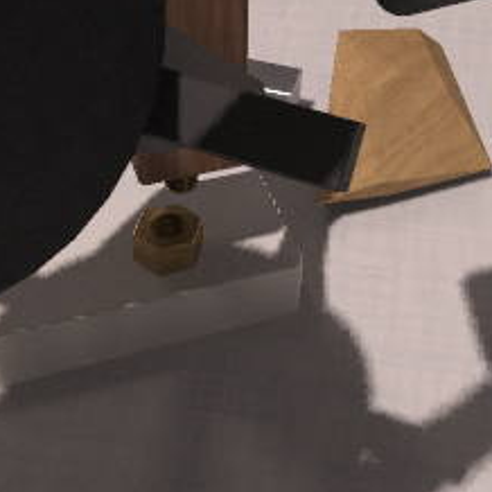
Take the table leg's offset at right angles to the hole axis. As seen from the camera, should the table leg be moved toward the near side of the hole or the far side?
near
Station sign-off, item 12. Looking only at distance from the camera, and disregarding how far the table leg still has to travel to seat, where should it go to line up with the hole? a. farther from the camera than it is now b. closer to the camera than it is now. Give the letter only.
b
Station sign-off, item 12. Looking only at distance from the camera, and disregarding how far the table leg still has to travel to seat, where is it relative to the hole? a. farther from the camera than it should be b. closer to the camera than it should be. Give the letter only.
a
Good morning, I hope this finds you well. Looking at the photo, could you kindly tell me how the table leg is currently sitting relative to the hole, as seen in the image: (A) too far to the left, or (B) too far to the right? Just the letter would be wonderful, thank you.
B
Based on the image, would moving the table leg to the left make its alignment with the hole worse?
No
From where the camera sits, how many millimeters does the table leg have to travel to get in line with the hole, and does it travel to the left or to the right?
3.0 mm, to the left
